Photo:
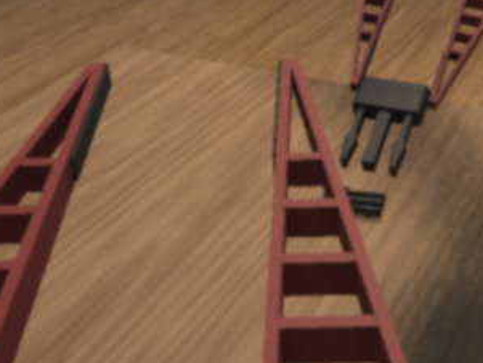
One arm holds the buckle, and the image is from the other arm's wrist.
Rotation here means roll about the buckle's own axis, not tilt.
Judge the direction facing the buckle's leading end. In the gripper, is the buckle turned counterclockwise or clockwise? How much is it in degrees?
Counterclockwise, 7°
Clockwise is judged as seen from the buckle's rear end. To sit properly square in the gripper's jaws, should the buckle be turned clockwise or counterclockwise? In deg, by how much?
Counterclockwise, 7°
